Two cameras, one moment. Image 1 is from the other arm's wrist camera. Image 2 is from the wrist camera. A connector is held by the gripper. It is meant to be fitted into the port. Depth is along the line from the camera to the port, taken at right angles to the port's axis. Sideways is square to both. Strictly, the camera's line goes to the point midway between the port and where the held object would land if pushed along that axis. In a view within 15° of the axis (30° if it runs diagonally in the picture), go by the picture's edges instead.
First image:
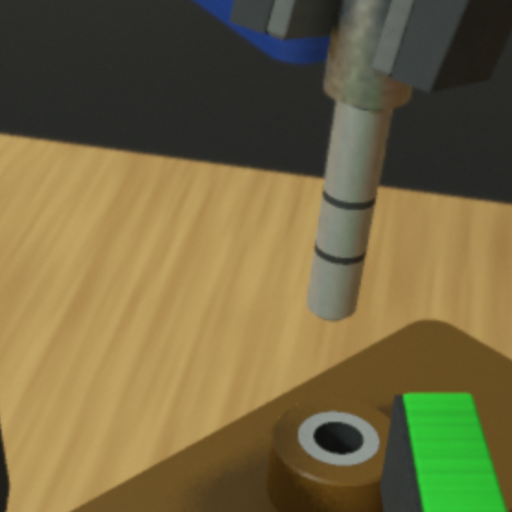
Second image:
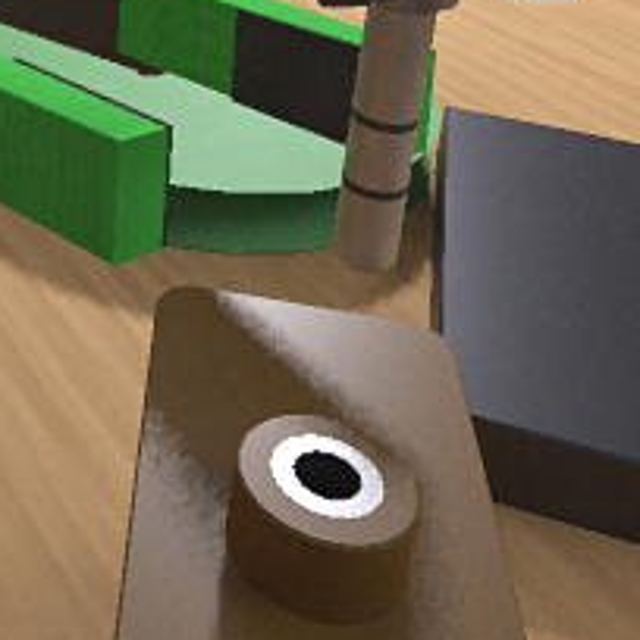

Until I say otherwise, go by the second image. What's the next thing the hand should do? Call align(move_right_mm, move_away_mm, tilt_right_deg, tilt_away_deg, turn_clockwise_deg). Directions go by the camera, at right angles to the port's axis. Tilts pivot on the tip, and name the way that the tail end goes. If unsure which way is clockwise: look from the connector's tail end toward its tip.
align(0.1, -4.7, 1, 2, 0)
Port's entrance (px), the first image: (338, 438)
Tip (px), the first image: (330, 311)
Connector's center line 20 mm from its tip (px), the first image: (353, 170)
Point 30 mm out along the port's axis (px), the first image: (365, 257)
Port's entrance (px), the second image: (327, 475)
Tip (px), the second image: (362, 259)
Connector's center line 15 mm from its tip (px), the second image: (382, 131)
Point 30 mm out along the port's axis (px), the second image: (369, 226)
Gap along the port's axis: 23.4 mm
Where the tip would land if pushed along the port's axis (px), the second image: (330, 445)
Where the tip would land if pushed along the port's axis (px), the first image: (312, 449)
